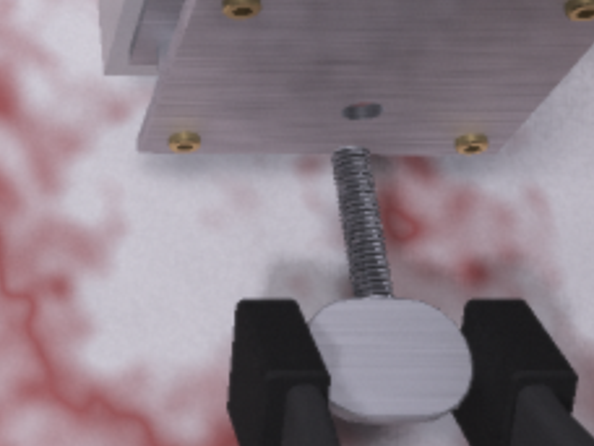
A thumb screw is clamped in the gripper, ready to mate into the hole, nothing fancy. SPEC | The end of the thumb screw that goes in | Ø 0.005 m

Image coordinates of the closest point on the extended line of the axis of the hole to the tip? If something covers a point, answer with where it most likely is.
(369, 147)

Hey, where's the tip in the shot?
(349, 152)

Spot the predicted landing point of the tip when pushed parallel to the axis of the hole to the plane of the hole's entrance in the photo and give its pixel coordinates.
(343, 116)

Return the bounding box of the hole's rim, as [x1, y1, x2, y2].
[341, 102, 384, 120]

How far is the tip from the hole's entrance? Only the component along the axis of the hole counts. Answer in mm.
4.9 mm

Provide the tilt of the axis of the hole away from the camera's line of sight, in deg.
67

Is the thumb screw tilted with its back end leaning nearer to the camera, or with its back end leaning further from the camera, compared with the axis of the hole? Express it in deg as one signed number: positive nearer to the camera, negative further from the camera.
-2

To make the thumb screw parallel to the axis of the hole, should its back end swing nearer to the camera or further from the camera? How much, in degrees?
2° nearer

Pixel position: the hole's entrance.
(362, 111)

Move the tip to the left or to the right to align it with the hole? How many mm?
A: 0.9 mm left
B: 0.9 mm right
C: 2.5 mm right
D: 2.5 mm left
C

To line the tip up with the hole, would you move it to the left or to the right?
right

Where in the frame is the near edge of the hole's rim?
(361, 103)

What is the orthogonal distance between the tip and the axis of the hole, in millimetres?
2.6
